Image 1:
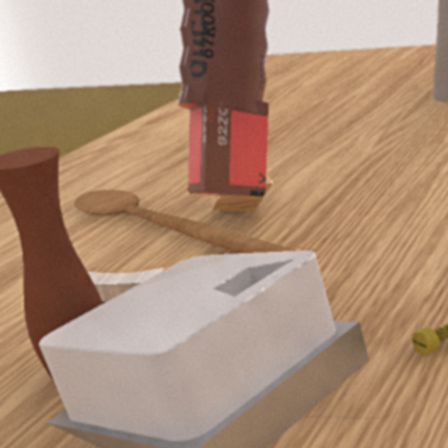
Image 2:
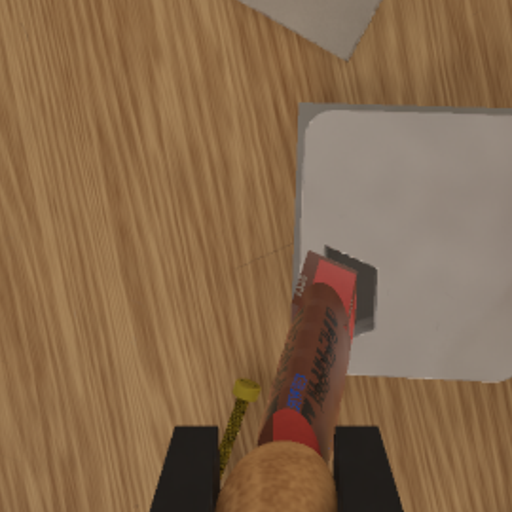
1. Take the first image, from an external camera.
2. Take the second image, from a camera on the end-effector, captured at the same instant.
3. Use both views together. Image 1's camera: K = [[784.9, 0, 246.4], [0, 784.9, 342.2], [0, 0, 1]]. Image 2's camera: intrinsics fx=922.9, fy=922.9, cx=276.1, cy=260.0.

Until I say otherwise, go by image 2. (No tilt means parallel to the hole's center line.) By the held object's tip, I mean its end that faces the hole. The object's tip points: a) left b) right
b
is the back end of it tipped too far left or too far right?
left
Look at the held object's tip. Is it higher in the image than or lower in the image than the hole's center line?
higher
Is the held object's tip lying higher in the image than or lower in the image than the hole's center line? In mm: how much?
higher, 4.4 mm
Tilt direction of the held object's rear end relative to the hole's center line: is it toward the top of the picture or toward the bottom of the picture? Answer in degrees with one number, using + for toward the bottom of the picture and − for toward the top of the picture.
21
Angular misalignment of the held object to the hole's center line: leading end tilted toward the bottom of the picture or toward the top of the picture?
up
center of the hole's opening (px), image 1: (248, 277)
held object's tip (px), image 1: (221, 194)
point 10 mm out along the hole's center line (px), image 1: (237, 242)
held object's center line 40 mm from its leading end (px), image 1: (225, 28)
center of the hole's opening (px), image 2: (349, 298)
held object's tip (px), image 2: (332, 294)
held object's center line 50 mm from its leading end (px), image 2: (297, 438)
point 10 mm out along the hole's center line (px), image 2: (349, 304)
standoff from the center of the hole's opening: 24.2 mm
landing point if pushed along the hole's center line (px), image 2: (334, 279)
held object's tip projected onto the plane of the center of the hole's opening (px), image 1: (248, 283)
